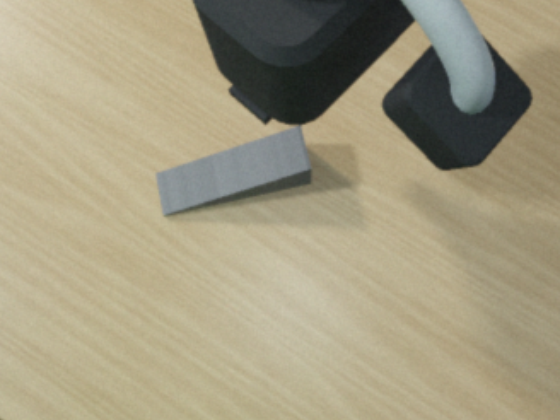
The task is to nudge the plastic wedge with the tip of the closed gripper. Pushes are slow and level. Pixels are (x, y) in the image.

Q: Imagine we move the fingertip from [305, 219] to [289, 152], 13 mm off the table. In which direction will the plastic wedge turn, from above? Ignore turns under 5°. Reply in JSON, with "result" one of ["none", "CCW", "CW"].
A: {"result": "CCW"}
